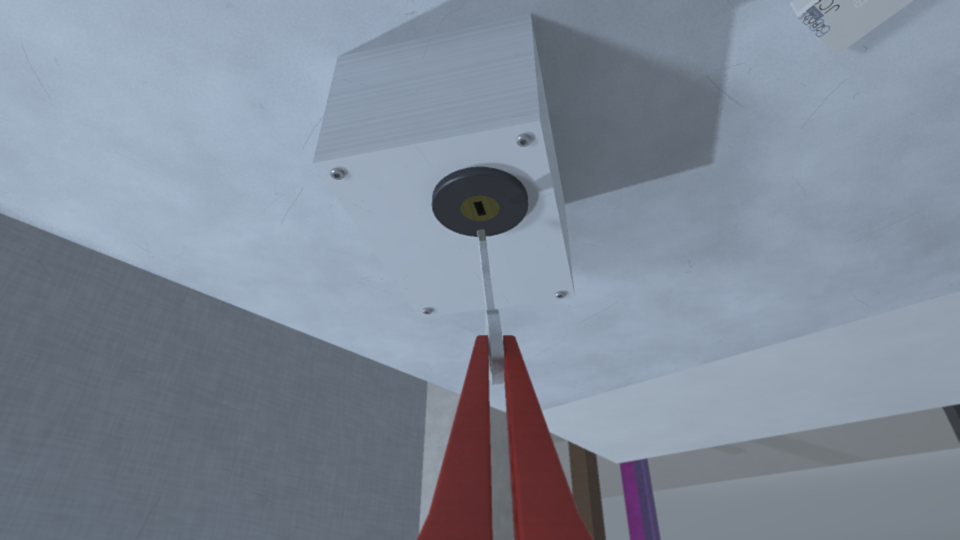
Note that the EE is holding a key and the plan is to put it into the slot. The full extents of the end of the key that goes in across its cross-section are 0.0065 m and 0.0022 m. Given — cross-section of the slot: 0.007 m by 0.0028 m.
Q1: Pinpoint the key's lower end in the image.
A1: (481, 231)
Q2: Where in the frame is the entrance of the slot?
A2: (479, 208)
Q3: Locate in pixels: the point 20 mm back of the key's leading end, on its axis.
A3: (487, 284)
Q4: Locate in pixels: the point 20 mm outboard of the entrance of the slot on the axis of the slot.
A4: (479, 260)
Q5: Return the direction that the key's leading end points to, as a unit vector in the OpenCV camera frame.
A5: [-0.09, -0.80, 0.59]
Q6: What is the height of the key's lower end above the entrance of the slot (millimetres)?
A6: 8.6
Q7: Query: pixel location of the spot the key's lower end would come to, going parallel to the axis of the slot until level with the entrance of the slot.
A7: (481, 210)
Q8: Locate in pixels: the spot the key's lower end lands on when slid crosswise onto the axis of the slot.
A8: (479, 229)
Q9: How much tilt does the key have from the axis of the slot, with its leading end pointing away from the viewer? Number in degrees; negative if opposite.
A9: 3
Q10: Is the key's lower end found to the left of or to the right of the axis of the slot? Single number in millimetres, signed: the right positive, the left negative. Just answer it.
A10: 0.4
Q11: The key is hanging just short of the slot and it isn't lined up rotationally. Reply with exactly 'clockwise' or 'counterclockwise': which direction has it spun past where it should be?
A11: clockwise
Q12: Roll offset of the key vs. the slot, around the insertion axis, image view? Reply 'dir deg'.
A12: cw 14
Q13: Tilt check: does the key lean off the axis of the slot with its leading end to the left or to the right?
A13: left
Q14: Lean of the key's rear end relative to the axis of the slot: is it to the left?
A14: no
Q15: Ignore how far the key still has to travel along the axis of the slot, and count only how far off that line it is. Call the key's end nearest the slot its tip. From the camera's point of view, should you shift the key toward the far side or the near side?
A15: The near side
